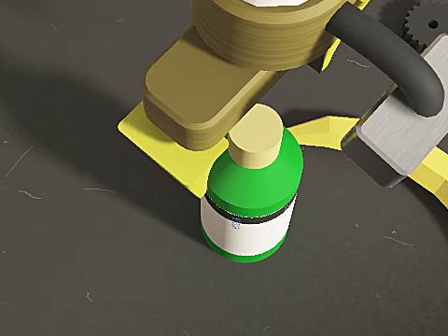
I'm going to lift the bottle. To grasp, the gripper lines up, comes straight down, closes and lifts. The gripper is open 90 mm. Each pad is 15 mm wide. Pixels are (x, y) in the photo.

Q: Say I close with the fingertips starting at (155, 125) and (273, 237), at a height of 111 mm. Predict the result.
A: The fingers miss it, and close on air.
